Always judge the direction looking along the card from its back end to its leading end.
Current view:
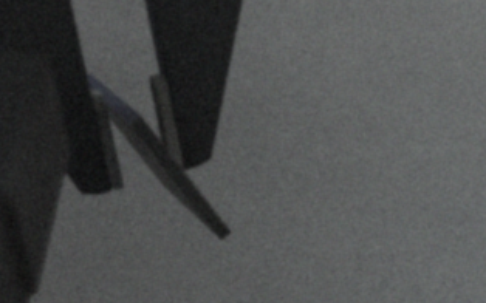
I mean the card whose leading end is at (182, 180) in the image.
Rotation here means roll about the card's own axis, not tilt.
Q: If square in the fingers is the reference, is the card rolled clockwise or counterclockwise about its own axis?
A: Clockwise
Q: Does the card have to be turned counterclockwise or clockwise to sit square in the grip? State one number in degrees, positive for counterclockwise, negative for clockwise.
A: 25
